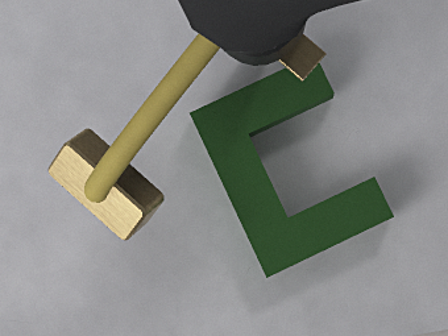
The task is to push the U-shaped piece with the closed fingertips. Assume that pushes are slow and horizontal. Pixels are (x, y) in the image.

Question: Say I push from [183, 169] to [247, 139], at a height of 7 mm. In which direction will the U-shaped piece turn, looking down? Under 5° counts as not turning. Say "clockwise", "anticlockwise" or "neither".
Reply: clockwise
